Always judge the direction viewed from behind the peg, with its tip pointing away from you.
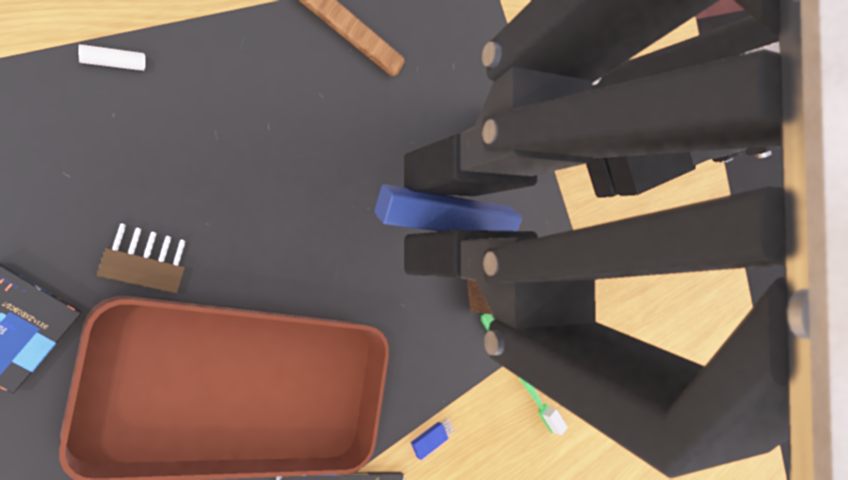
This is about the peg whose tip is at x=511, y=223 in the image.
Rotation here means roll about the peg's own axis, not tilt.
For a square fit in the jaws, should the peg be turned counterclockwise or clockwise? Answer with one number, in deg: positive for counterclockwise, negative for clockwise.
27

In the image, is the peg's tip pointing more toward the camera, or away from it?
Away
